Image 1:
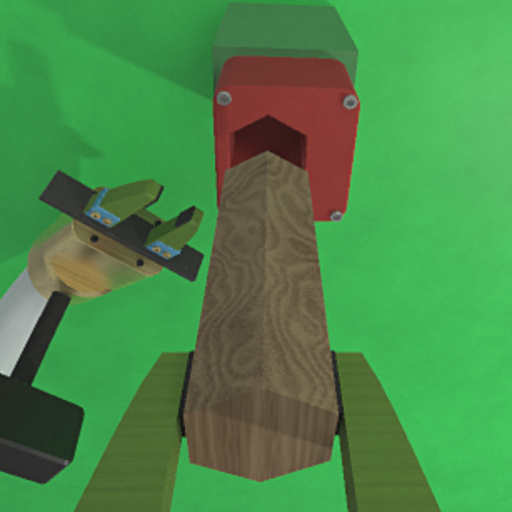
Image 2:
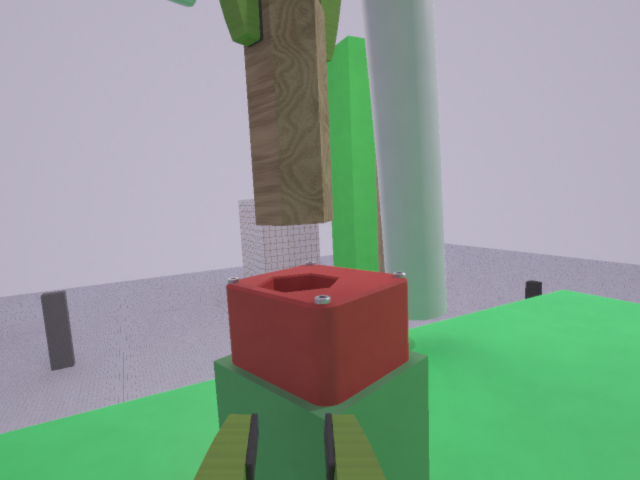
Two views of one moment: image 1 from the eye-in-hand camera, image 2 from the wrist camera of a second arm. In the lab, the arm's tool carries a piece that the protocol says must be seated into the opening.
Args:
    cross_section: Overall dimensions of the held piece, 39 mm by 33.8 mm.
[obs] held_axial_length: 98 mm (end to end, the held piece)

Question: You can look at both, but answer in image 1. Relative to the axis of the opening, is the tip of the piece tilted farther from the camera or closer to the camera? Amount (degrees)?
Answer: 0°
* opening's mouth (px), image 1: (267, 155)
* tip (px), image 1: (266, 191)
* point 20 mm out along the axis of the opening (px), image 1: (266, 178)
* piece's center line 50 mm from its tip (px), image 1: (264, 280)
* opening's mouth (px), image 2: (298, 281)
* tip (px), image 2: (295, 222)
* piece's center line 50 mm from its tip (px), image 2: (289, 117)
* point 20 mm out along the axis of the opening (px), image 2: (296, 242)
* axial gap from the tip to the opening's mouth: 29.8 mm
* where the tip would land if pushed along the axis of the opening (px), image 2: (298, 281)
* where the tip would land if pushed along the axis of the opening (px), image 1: (267, 155)
